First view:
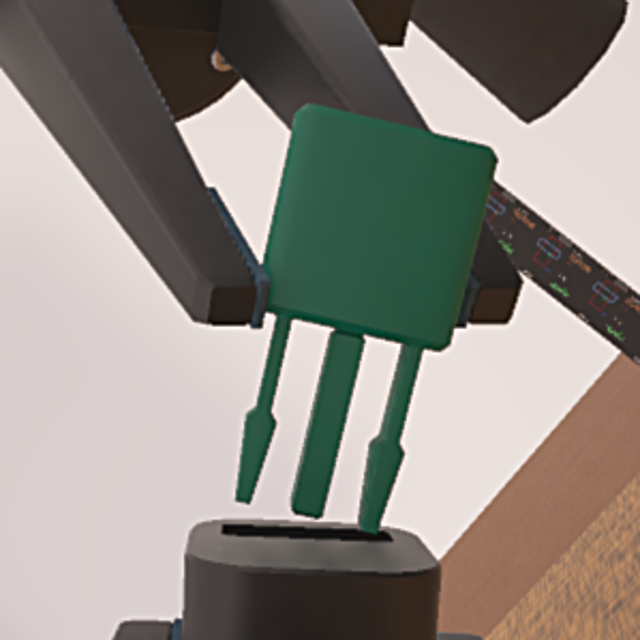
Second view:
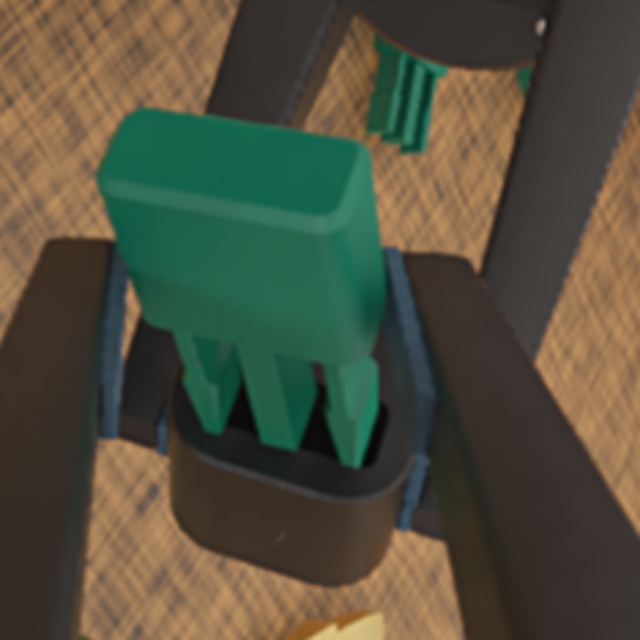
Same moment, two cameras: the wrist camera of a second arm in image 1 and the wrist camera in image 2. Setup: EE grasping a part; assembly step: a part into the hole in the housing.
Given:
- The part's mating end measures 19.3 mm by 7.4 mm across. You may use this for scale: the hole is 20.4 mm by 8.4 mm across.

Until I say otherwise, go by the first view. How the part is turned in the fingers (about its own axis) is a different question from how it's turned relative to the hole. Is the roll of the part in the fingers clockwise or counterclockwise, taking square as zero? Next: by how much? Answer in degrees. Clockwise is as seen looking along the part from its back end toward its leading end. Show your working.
Across its leading end, its midline runs from (234, 497) to (374, 528)
Square in the fingers, that would run from (238, 501) to (368, 524)
So it's rolled about 19° clockwise
So: Clockwise, 19°
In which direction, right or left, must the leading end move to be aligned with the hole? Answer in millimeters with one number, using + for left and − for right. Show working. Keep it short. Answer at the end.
Leading end at (304, 513), hole at (306, 532)
Gap along the axis ≈ 2.0 mm
Pushed straight in, it lands at (304, 529)
Its miss has a component of 2.4 px left
Scale that way ≈ 8.32 px/mm
Offset = 2.4 / 8.32 = 0.3 mm
So: -0.3
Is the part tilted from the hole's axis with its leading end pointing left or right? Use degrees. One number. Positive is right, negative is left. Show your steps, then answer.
Leading end at (304, 513)
30 mm back along its center line: (365, 262)
If it were straight, that would be at (319, 255)
The difference has a component of 46.5 px right
At about 8.67 px/mm, that's 46.5 / 8.67 = 5.4 mm
Its back end leans asin(5.4 / 30) = 10° that way, so its leading end points left
So: -10
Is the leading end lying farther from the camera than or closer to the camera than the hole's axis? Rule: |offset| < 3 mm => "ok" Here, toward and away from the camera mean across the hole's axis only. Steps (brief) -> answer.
The first view: leading end at (304, 513), hole at (306, 532)
The second view: leading end at (290, 419), hole at (293, 410)
Let g be the gap along the axis, d the offset away from the first view's camera, and s the offset to the right in the first view
s ≈ -0.3 mm
In the first view it looks 2.4 mm out along the axis: 0.98 g + 0.18 d = 2.4
In the second view it looks -1.0 mm out along the axis: 0.46 g - 0.86 d + 0.21 s = -1.0
Solving: g = 2.0 mm, d = 2.2 mm
So: ok
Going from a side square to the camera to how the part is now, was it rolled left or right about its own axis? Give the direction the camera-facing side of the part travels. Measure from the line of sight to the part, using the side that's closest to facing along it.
Right
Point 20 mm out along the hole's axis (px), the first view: (315, 362)
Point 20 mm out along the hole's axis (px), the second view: (305, 318)
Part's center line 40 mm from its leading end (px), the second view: (236, 193)
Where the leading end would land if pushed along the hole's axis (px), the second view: (289, 428)
